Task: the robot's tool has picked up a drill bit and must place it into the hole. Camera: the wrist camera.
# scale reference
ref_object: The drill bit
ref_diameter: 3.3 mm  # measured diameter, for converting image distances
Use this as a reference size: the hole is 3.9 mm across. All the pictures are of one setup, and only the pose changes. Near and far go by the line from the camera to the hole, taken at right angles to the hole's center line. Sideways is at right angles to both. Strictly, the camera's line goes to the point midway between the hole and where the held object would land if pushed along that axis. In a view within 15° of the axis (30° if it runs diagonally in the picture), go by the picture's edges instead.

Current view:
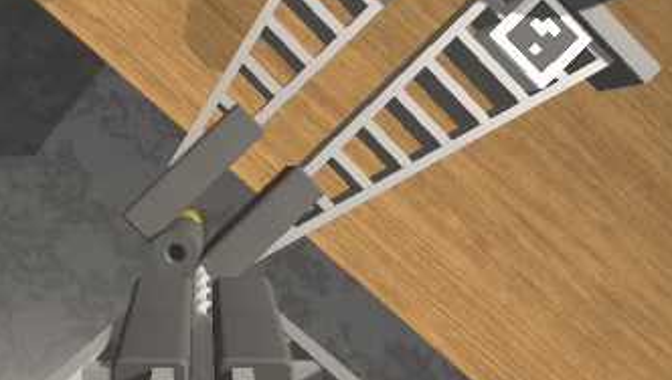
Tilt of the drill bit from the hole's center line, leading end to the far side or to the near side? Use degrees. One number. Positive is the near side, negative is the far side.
-2.4
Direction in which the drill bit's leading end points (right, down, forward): [0.01, -0.15, 0.99]

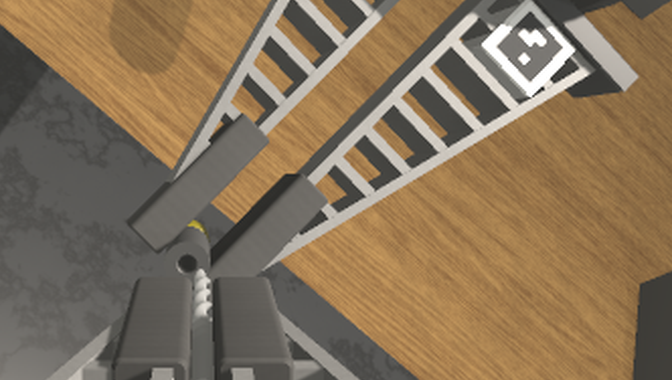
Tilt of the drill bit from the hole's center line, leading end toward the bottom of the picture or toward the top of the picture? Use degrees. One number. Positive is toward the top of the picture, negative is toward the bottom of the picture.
-1.0
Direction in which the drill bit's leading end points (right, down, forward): [0.01, -0.13, 0.99]

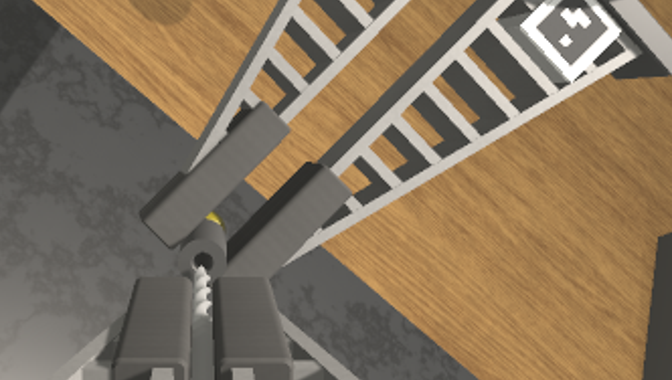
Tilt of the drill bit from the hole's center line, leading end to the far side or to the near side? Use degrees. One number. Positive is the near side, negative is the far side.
-3.7
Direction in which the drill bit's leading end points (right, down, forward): [0.01, -0.15, 0.99]

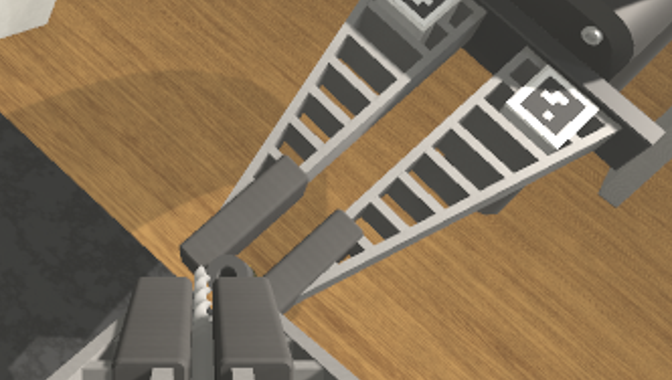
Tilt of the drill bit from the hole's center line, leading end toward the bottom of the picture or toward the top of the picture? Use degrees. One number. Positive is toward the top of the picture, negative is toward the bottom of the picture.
+19.7
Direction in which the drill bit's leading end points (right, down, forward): [0.01, -0.15, 0.99]

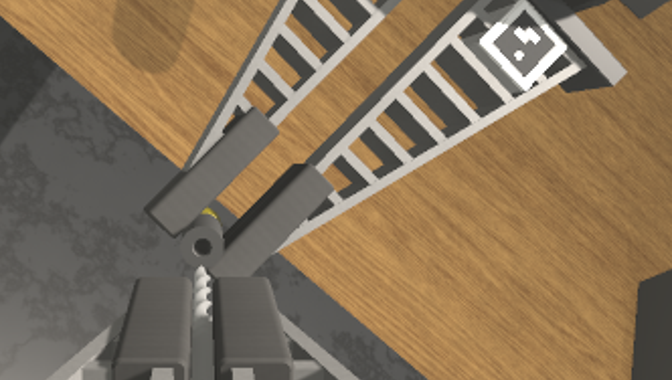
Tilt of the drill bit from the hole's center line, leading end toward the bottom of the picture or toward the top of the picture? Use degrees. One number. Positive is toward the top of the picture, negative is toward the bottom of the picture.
0.0
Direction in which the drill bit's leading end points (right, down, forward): [0.01, -0.15, 0.99]

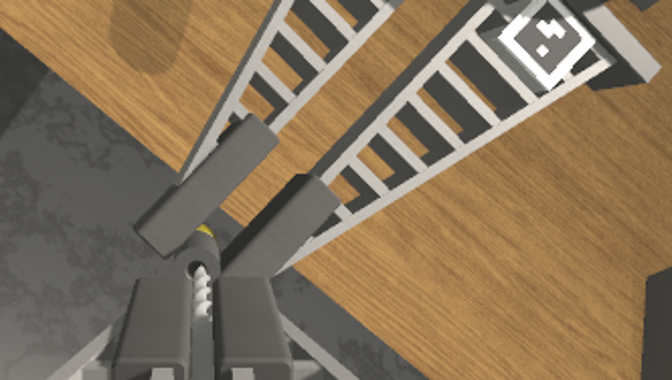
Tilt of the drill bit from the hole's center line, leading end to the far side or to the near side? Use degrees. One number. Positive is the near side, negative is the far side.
0.0
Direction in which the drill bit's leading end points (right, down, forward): [0.01, -0.15, 0.99]

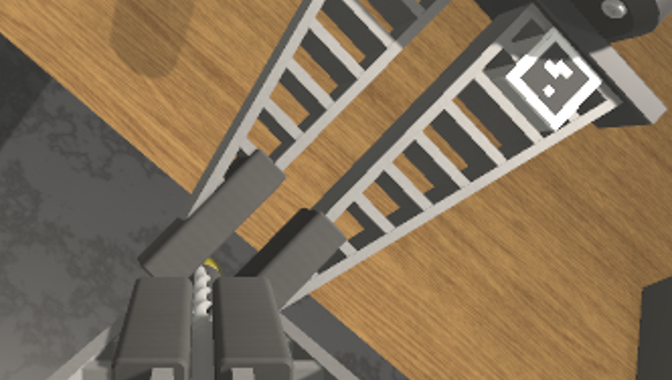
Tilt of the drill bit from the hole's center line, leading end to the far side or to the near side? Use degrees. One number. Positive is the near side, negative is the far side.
0.0
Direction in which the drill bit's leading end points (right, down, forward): [0.01, -0.15, 0.99]
